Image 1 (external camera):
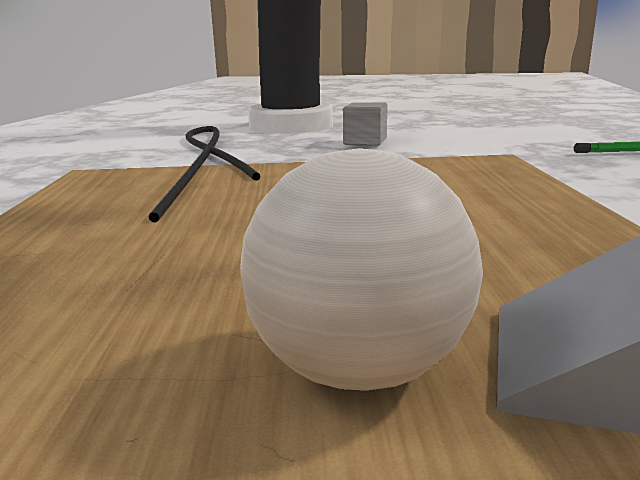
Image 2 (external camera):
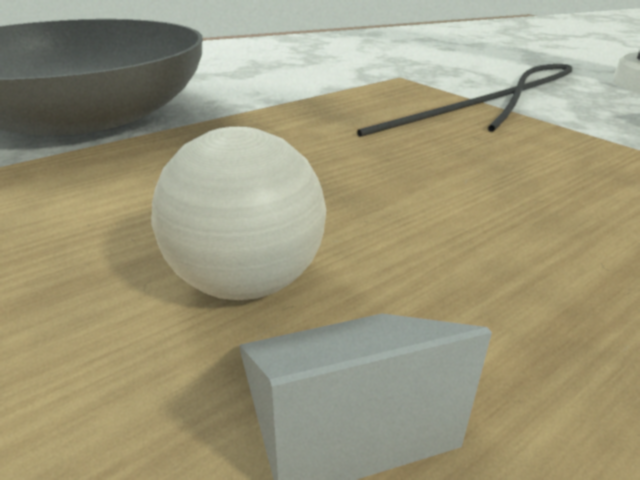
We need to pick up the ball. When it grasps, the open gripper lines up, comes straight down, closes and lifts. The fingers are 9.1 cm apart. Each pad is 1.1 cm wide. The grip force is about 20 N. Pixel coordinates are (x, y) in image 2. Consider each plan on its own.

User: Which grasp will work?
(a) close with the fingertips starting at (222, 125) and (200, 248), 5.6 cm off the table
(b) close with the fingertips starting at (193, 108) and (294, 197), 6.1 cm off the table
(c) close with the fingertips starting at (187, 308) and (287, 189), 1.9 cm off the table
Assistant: (c)

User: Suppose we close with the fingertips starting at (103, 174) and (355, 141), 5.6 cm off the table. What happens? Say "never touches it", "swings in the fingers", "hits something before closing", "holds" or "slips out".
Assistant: slips out

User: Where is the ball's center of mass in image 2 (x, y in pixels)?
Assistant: (240, 214)

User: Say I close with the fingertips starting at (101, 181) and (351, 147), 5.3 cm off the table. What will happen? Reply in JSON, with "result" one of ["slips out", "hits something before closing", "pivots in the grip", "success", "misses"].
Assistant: {"result": "slips out"}
